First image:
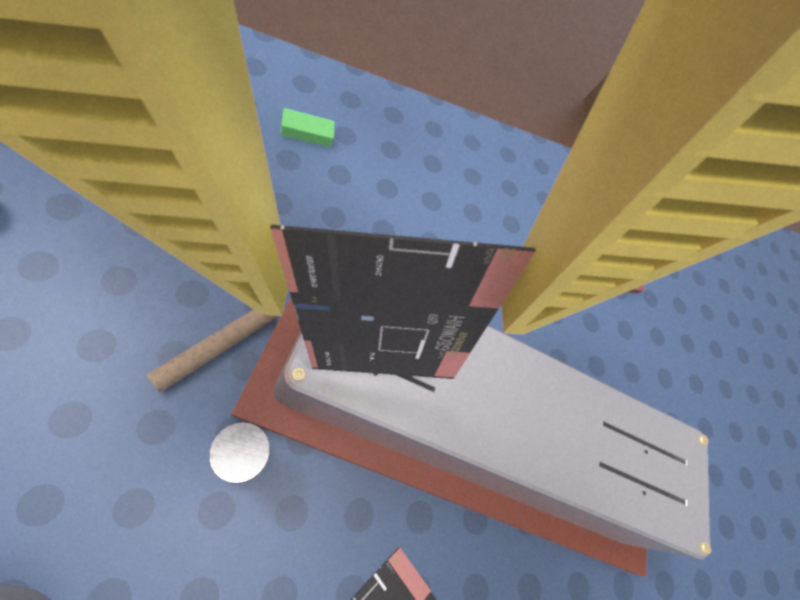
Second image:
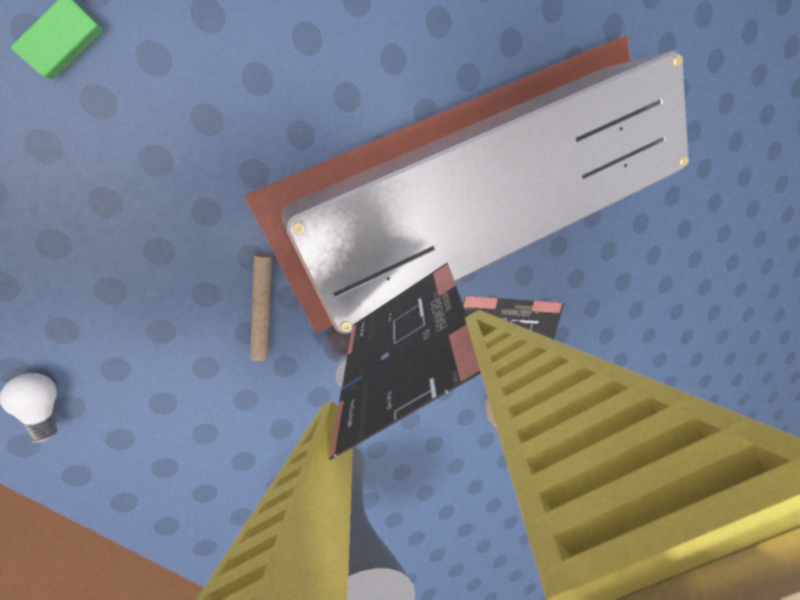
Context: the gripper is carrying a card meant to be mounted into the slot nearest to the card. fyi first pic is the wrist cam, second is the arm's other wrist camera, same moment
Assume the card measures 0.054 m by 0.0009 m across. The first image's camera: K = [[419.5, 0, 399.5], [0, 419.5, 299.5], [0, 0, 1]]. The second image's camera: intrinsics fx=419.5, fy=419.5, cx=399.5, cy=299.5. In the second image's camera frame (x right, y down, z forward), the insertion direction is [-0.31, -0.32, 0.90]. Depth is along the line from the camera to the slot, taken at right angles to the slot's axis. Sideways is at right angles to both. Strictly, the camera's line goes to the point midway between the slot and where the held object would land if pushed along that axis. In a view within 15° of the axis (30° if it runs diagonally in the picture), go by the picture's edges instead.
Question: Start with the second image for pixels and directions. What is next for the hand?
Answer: Swing the card's tail end 17° right and 5° up in the image, pivoting on its tip. Roll it 15° clockwise, as seen from its tail end. Move the card 2 mm left and 7 mm up in the image. Then slide it straight in.
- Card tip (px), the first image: (383, 373)
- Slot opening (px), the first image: (378, 364)
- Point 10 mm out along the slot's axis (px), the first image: (386, 359)
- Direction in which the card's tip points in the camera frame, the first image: [-0.08, 0.47, 0.88]
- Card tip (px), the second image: (399, 294)
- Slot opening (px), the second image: (385, 271)
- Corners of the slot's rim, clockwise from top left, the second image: (333, 293), (433, 246), (434, 250), (335, 297)
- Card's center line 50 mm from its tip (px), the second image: (401, 350)
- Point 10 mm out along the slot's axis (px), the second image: (391, 276)
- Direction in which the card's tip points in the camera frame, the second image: [-0.02, -0.41, 0.91]
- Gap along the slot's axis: 16 mm
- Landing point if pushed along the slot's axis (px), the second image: (389, 285)
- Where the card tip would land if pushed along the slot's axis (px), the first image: (371, 380)

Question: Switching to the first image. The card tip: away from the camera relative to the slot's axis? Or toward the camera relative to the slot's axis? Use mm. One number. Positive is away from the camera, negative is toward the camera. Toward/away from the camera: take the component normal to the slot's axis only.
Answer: -7

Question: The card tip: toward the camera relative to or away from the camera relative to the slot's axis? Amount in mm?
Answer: Toward, 7 mm
